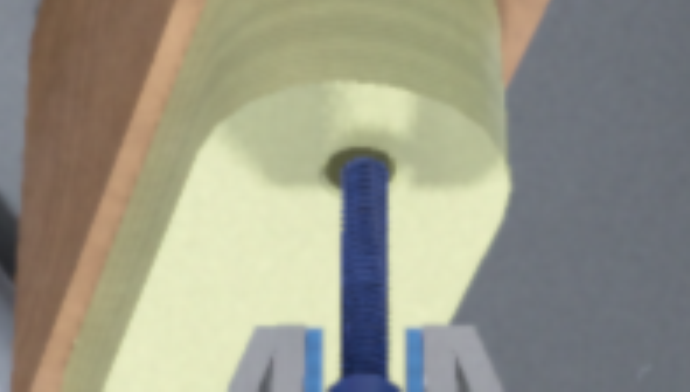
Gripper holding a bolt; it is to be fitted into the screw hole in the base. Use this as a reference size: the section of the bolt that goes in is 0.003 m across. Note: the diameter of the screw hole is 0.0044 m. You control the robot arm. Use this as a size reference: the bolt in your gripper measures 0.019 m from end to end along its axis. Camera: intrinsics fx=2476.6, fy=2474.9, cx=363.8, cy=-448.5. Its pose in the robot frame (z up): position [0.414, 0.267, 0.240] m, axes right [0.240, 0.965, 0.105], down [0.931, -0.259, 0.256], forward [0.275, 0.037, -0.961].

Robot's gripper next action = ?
It's lined up and straight, so guide it straight in.

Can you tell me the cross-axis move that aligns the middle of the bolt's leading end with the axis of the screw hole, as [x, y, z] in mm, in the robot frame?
[0.3, -0.4, -0.2]

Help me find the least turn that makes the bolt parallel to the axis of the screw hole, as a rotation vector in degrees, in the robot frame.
[0, 0, 0]

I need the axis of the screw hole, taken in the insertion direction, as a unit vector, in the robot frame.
[-0.31, 0.18, -0.94]

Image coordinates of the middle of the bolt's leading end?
(365, 172)

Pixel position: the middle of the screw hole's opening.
(360, 175)

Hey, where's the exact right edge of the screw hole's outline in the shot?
(395, 175)

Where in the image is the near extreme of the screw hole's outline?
(360, 150)

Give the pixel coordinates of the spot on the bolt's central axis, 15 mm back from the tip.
(364, 379)

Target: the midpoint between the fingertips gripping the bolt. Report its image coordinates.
(364, 371)

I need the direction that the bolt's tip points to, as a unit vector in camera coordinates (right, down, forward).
[0.00, -0.58, 0.82]

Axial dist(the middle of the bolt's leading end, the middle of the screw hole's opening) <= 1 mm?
yes

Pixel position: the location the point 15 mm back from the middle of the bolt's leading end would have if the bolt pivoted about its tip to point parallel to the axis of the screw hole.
(365, 378)

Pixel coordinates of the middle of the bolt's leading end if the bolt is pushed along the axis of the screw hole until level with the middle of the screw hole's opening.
(365, 170)

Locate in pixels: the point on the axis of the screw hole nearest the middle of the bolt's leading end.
(360, 177)
